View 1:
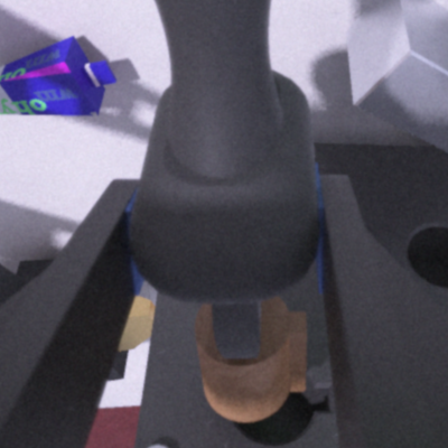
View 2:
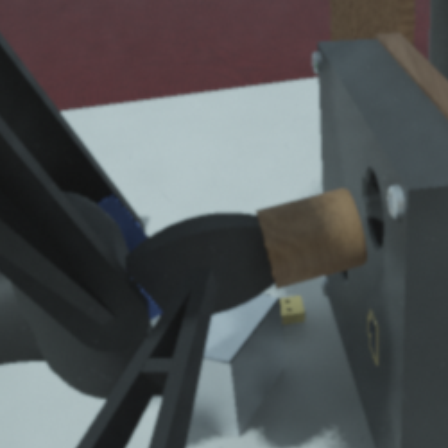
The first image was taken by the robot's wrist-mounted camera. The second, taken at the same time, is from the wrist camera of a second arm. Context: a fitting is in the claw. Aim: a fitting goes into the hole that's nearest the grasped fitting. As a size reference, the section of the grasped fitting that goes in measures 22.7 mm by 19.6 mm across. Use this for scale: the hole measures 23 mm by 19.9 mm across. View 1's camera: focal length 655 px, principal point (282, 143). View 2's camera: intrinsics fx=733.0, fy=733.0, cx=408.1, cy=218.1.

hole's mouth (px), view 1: (273, 396)
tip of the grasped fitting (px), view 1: (247, 382)
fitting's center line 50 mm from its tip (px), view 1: (234, 229)
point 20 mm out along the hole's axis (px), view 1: (276, 359)
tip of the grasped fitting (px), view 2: (355, 225)
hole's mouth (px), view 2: (373, 209)
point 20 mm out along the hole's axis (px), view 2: (294, 217)
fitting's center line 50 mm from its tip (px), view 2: (147, 281)
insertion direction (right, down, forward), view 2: [0.96, -0.11, 0.25]
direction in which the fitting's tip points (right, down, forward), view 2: [0.94, -0.25, 0.22]
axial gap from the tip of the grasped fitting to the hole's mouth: 0.0060 m
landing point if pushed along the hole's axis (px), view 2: (379, 223)
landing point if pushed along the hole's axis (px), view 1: (247, 393)
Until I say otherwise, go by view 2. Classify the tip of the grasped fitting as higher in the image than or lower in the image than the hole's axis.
lower
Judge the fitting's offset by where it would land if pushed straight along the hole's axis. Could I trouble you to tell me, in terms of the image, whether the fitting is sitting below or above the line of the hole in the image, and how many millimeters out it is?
Below, 3.6 mm
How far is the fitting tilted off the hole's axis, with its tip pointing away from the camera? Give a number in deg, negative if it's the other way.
-1.2
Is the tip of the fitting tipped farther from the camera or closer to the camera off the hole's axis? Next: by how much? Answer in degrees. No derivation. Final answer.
closer, 1.2°
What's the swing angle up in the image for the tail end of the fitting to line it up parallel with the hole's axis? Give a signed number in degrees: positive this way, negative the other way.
8.4
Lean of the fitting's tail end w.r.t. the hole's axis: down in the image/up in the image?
down
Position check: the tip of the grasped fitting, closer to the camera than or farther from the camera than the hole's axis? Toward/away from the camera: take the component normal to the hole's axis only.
closer
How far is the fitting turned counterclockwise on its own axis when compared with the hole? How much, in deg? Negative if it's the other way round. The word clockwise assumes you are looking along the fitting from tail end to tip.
0.6
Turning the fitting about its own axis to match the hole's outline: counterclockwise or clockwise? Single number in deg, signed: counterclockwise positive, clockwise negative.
-0.6
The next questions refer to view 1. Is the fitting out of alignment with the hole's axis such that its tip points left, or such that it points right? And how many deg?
right, 3.2°
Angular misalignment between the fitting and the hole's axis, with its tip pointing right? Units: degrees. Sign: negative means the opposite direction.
3.2
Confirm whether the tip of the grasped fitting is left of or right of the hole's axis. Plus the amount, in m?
left, 0.0060 m
